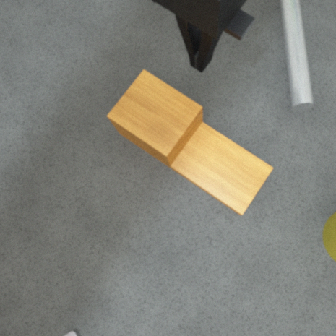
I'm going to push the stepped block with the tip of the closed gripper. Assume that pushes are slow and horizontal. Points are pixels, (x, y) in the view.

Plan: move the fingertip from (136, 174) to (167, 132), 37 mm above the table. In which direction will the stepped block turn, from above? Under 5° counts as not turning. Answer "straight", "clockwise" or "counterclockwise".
straight
